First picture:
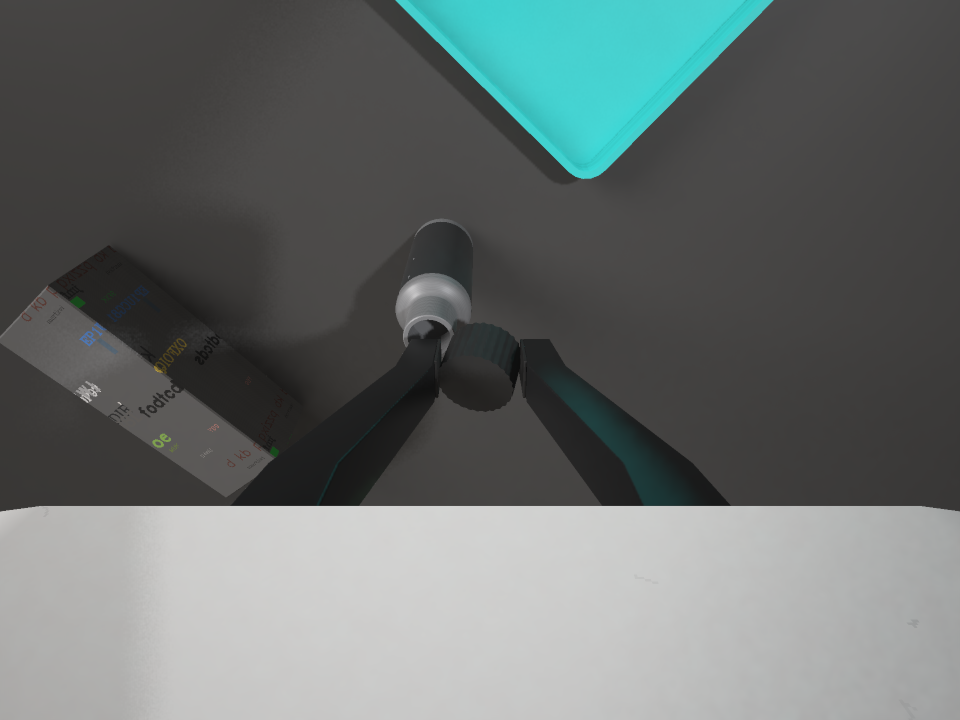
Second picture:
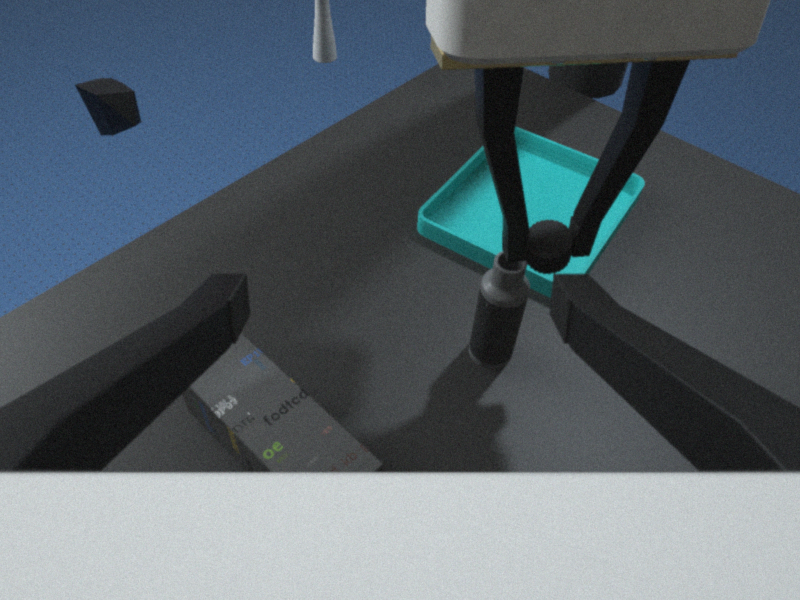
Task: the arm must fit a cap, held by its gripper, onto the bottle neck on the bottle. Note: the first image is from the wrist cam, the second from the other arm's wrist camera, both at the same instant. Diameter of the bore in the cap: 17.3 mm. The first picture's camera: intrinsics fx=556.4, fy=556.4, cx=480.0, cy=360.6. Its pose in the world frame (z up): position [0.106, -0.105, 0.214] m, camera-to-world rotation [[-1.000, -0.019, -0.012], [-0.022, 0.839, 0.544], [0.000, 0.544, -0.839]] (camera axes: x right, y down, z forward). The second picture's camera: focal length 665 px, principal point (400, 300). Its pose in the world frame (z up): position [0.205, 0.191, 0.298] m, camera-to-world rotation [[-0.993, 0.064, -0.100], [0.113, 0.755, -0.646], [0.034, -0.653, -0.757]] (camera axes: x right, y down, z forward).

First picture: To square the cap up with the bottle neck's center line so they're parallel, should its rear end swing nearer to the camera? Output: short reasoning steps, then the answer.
Leading end at (485, 351)
10 mm back along its center line: (478, 375)
If it were straight, that would be at (486, 370)
The difference has a component of 5.7 px further from the camera
At about 2.99 px/mm, that's 5.7 / 2.99 = 1.9 mm
Its rear end leans asin(1.9 / 10) = 11° that way, so its leading end points nearer to the camera
So: Yes
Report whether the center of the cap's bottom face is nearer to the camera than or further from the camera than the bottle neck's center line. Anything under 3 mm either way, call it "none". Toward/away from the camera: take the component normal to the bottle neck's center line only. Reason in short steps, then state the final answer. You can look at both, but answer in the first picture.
The first picture: leading end at (485, 351), bottle neck at (429, 338)
The second picture: leading end at (547, 255), bottle neck at (511, 261)
Let g be the gap along the axis, d the offset away from the first picture's camera, and s the offset to the right in the first picture
s ≈ 16.8 mm
In the first picture it looks 1.2 mm out along the axis: 0.52 g + 0.85 d - 0.08 s = 1.2
In the second picture it looks 6.6 mm out along the axis: 0.71 g - 0.67 d + 0.22 s = 6.6
Solving: g = 4.4 mm, d = 0.3 mm
So: none
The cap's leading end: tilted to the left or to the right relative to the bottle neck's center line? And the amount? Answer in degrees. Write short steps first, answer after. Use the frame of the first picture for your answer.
Leading end at (485, 351)
10 mm back along its center line: (478, 375)
If it were straight, that would be at (486, 370)
The difference has a component of 7.7 px to the left
At about 3.61 px/mm, that's 7.7 / 3.61 = 2.1 mm
Its rear end leans asin(2.1 / 10) = 12° that way, so its leading end points to the right
So: 12° right
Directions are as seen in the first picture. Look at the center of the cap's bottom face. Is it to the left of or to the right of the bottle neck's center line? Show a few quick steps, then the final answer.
Leading end at (485, 351), bottle neck at (429, 338)
Gap along the axis ≈ 4.4 mm
Pushed straight on, it lands at (485, 343)
Its miss has a component of 56.7 px to the right
Scale that way ≈ 3.37 px/mm
Offset = 56.7 / 3.37 = 16.8 mm
So: Right
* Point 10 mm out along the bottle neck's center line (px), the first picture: (426, 356)
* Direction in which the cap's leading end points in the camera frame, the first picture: [0.23, -0.67, 0.71]
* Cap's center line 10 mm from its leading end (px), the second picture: (548, 243)
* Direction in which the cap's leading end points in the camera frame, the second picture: [0.17, 0.48, 0.86]
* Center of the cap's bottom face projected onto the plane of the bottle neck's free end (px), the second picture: (545, 261)
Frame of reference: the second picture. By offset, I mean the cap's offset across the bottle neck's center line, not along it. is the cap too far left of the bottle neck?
no
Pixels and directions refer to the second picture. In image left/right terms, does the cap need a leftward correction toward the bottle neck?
Yes
